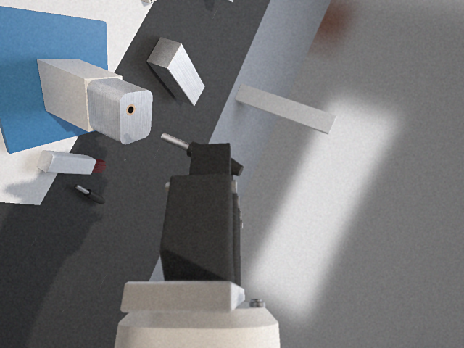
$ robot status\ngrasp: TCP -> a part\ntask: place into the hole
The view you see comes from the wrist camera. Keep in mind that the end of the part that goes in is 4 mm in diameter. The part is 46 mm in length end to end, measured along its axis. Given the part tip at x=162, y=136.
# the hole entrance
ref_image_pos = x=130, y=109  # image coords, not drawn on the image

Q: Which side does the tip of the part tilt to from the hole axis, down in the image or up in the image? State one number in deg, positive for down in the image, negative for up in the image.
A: 0.2

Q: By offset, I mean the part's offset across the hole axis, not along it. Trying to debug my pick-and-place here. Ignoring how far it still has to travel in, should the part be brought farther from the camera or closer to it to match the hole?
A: Farther

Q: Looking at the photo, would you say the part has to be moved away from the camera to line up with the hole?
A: Yes
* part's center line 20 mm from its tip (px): x=194, y=150
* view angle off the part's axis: 55.6°
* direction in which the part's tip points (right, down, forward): [-0.87, -0.40, 0.29]
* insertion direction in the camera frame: [-0.87, -0.40, 0.28]

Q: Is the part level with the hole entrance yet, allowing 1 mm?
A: no
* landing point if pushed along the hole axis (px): x=108, y=111
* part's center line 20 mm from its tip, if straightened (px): x=194, y=150
